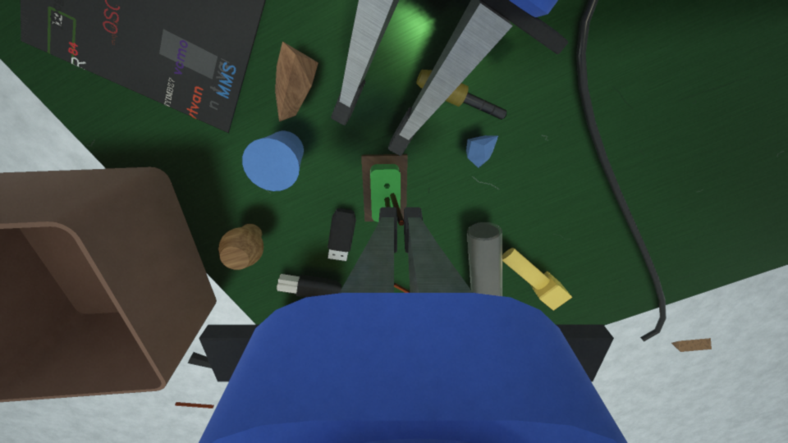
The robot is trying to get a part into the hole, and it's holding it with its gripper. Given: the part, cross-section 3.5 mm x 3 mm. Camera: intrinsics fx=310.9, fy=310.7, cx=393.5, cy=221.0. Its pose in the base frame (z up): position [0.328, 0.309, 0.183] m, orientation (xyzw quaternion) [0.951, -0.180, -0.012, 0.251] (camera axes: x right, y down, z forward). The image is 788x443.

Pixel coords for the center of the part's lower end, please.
(392, 195)
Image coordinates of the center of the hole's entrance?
(387, 185)
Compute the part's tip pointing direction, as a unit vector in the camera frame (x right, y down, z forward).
[-0.13, -0.48, 0.87]
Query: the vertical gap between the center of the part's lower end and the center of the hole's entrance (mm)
11
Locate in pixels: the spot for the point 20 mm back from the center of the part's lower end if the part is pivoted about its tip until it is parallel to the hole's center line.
(394, 209)
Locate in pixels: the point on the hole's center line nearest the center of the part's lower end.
(387, 192)
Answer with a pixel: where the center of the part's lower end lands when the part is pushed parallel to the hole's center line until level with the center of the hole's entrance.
(391, 188)
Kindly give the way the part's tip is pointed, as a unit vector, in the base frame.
[-0.06, 0.03, -1.00]
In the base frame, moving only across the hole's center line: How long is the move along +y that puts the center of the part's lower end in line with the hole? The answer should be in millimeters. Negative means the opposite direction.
3
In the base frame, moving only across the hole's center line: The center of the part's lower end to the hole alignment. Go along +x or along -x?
-x
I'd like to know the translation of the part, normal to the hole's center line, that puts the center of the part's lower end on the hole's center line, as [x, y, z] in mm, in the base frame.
[-2.1, 2.7, 0.0]
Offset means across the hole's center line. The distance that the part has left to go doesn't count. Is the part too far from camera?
Yes
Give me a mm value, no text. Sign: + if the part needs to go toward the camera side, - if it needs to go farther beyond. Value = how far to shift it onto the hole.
2
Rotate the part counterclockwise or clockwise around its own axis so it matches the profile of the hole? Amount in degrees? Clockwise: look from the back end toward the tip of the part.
Hard to tell from this view: somewhere between 32.0 degrees clockwise and 16.0 degrees counterclockwise. A closer look or another angle would help.
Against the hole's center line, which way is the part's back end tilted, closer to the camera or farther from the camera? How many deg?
0.7 degrees farther
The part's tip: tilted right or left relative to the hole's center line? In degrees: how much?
3.9 degrees left
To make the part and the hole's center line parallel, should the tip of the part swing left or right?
Right
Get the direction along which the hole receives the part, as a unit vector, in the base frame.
[0.00, 0.00, -1.00]
